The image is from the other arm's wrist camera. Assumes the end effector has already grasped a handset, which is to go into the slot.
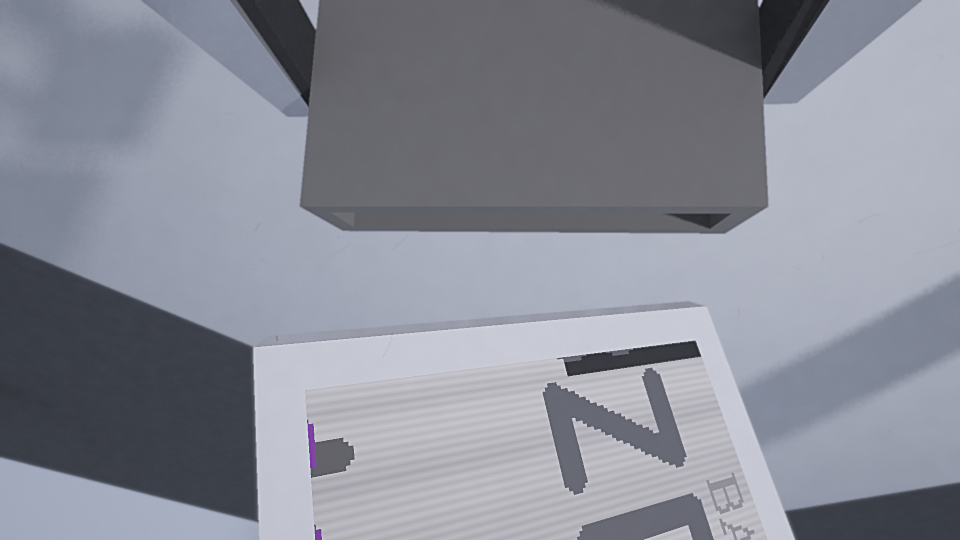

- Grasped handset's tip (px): [508, 322]
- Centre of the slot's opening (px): [521, 220]
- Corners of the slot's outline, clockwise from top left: [330, 212], [731, 213], [710, 228], [353, 226]
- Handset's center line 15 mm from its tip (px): [542, 473]
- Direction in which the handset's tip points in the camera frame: [-0.19, -0.92, 0.35]
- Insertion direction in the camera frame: [0.04, -0.99, 0.15]
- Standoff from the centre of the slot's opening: 13.9 mm
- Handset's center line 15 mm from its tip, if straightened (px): [504, 472]
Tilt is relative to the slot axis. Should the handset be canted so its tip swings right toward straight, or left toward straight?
Right
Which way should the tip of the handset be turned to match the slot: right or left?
Right
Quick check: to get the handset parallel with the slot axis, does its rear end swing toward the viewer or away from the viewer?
Away
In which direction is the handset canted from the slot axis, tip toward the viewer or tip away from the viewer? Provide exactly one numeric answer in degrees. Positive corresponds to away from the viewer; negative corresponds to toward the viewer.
12
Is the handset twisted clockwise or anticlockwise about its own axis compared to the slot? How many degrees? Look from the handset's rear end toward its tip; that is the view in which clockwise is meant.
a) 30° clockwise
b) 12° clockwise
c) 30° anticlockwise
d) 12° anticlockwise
a
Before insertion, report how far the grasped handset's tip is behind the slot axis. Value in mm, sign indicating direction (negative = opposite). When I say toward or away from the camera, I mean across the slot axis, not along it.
-11.3
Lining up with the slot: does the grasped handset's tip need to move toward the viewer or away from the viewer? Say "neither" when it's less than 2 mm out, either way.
Away
